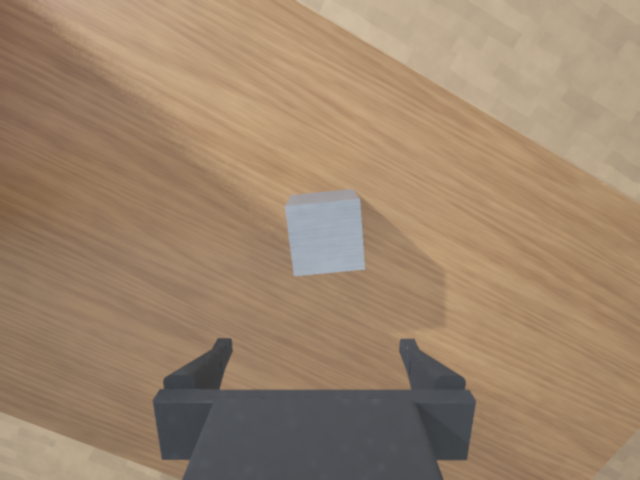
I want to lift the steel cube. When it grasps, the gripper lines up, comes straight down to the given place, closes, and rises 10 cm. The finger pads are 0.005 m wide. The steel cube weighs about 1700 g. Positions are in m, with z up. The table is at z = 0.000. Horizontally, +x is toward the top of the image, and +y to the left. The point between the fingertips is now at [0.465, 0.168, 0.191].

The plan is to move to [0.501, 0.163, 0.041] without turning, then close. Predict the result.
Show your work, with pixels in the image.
Open fingertips: [278, 208] and [368, 208]
Their height above the table: 0.041 m
Way in: clear.
The fingers overlap it by 0.018 m from their tips.
Width at the pads: 0.060 m
Once gripped, the pads press on it about 5° from head-on.
Weight: about 1700 g
Center of mass: [325, 229], 0.022 m horizontally from the middle of where it's gripped
That's more twist than the pads can resist.
Answer: It swings in the fingers, since they grip too far from its center of mass.
